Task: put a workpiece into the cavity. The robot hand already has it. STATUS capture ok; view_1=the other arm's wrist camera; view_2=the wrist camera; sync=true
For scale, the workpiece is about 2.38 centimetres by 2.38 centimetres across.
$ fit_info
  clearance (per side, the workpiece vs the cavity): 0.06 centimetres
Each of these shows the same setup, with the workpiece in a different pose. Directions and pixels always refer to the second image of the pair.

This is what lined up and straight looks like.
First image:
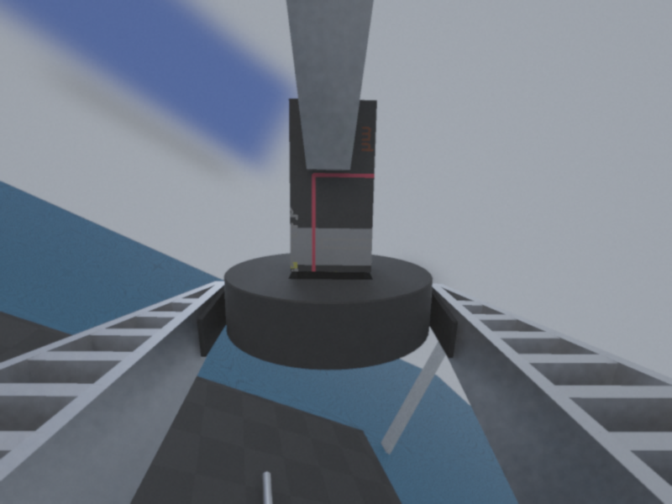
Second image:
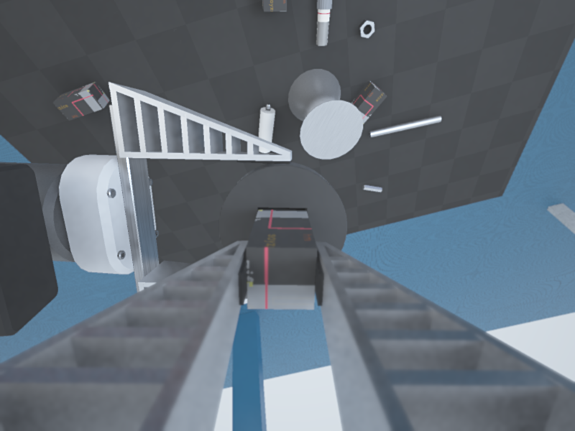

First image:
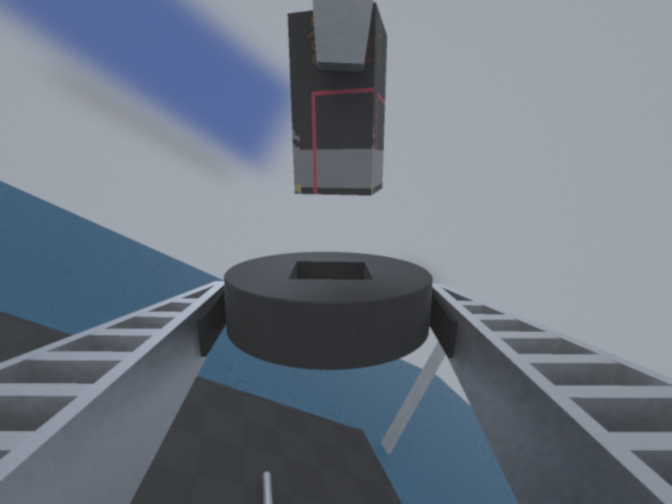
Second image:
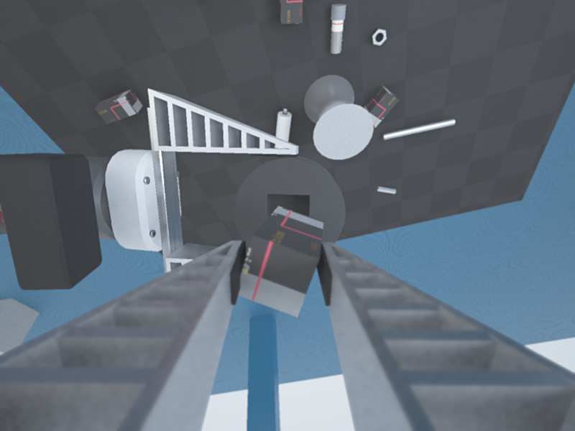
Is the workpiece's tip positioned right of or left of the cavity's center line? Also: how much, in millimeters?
5 mm right
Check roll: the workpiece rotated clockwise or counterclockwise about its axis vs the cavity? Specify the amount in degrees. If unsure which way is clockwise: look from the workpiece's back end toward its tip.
16° clockwise
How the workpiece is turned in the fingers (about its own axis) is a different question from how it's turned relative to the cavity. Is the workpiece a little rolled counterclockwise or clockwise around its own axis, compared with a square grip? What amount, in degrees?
16° clockwise
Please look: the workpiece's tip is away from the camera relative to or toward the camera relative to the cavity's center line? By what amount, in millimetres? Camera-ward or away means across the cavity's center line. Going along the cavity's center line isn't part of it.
3 mm away
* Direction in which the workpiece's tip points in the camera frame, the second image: [0.15, -0.24, 0.96]

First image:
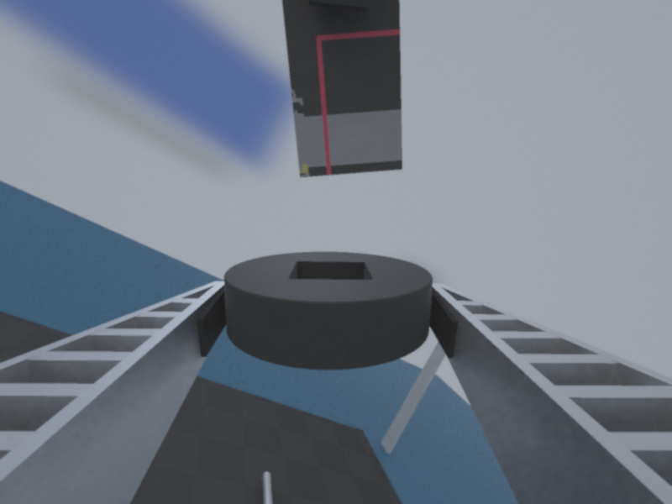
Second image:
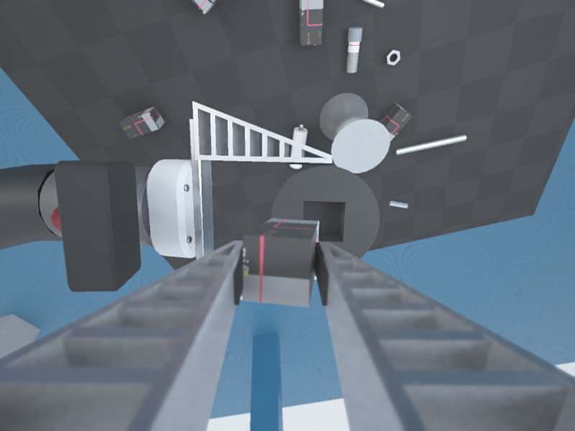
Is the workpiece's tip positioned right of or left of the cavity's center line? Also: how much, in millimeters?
16 mm left
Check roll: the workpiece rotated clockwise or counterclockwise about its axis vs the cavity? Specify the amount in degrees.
0°
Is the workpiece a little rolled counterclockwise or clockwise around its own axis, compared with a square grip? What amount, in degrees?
1° clockwise
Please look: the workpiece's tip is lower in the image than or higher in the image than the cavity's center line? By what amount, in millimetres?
4 mm lower
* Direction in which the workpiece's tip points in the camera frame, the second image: [0.16, -0.11, 0.98]
